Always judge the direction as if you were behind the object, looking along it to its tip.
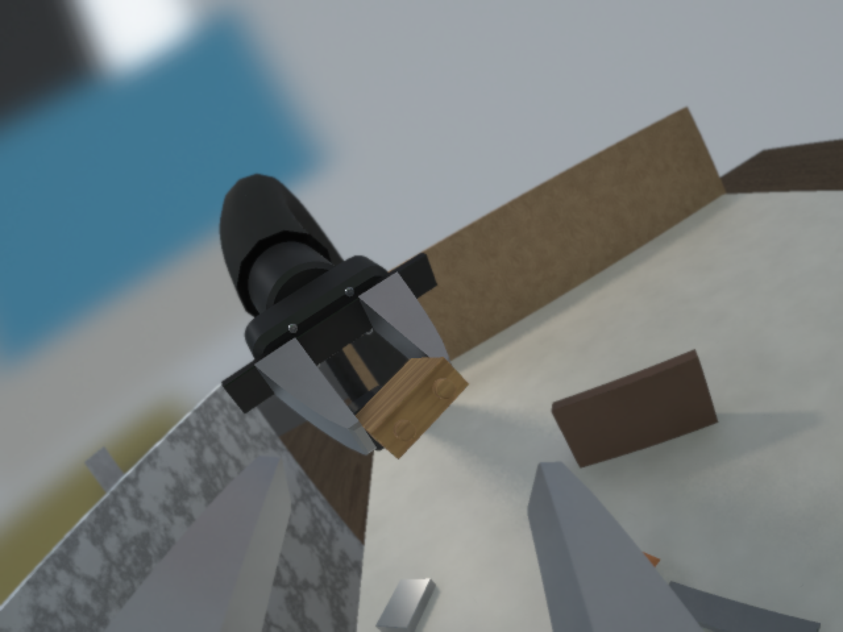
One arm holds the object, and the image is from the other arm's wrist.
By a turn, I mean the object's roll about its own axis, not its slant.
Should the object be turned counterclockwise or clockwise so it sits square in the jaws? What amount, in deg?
Counterclockwise, 11 degrees
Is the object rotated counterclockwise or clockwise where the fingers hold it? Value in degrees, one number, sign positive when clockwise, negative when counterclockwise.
11
